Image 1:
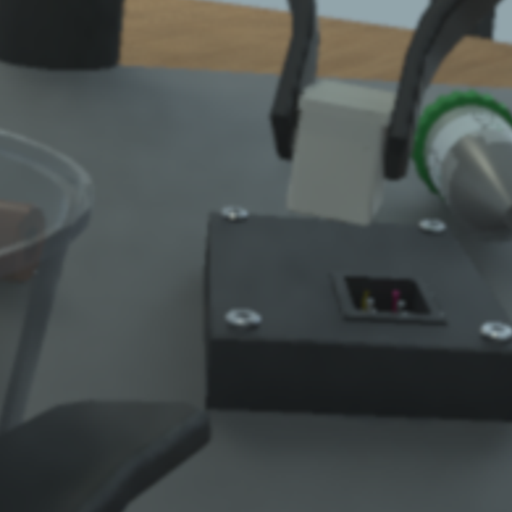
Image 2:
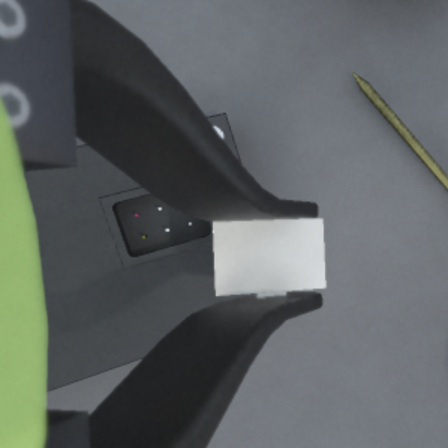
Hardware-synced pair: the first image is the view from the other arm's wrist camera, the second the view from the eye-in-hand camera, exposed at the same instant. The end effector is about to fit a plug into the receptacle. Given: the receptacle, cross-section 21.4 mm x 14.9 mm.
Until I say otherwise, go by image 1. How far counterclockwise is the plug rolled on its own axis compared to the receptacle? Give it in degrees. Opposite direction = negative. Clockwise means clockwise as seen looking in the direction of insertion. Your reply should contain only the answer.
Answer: -15
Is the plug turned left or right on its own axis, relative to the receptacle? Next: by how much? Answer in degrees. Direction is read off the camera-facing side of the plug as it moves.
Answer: left, 15°
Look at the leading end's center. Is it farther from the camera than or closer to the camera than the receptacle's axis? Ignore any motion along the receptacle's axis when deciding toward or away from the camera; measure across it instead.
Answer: closer
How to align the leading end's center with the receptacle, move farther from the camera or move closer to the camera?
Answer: farther
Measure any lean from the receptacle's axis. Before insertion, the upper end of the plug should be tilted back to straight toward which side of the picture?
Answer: Left
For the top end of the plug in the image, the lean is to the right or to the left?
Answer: right
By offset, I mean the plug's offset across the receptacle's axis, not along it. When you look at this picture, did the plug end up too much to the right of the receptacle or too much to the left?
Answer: left
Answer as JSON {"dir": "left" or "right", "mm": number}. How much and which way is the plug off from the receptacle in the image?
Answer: {"dir": "left", "mm": 11.0}
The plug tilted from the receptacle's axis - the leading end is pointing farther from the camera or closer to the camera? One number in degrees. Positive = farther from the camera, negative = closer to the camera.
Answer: 0
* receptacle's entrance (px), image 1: [386, 294]
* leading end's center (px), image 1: [335, 204]
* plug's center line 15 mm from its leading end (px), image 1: [350, 121]
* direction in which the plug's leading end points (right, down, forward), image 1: [-0.17, 0.98, 0.12]
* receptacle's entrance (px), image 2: [163, 219]
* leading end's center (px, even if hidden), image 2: [262, 254]
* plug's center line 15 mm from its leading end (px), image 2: [268, 255]
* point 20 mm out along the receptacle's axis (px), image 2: [158, 221]
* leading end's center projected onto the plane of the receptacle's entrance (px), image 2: [253, 247]
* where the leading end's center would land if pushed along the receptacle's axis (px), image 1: [323, 327]
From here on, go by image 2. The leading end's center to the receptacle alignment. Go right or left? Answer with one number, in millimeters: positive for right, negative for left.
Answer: -23.1
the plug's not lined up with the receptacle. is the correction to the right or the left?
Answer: to the left
